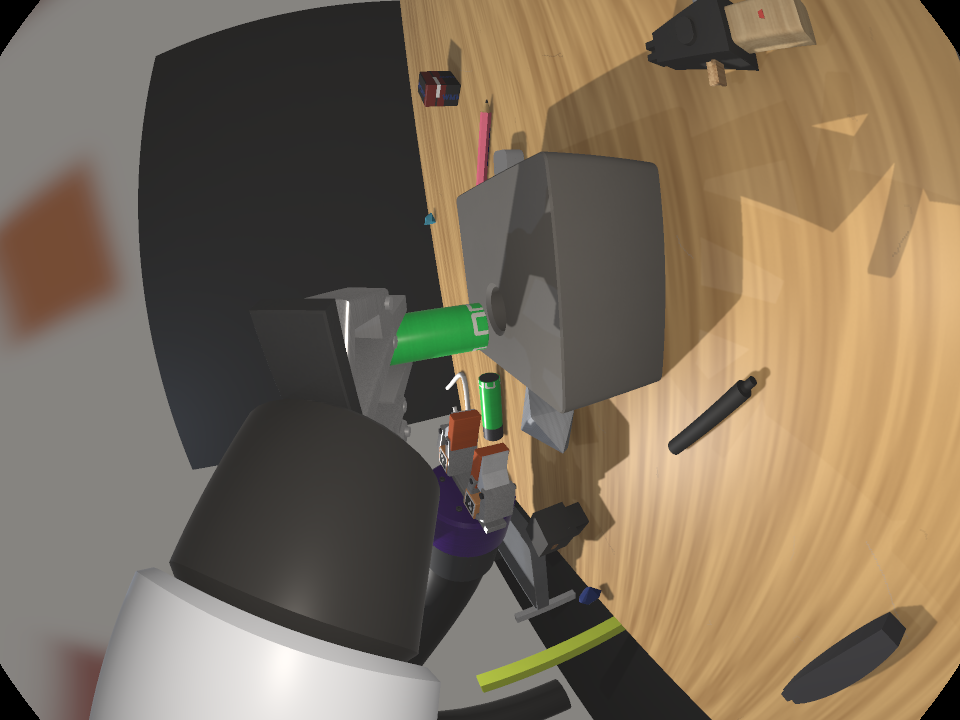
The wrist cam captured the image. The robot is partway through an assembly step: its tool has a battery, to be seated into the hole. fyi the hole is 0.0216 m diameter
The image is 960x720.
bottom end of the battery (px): [481, 325]
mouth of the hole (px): [495, 309]
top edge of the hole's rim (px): [491, 287]
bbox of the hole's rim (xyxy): [487, 287, 504, 331]
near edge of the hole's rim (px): [503, 307]
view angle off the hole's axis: 70.2°
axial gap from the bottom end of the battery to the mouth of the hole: 11 mm
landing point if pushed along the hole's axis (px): [503, 321]
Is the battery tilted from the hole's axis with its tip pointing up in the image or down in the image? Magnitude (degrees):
down, 2.1°
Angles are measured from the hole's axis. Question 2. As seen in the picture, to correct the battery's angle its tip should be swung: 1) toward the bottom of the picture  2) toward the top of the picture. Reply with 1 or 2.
2
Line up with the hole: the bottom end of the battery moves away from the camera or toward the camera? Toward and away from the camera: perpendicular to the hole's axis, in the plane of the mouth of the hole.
away
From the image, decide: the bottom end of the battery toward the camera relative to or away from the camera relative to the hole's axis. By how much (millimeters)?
toward, 7 mm
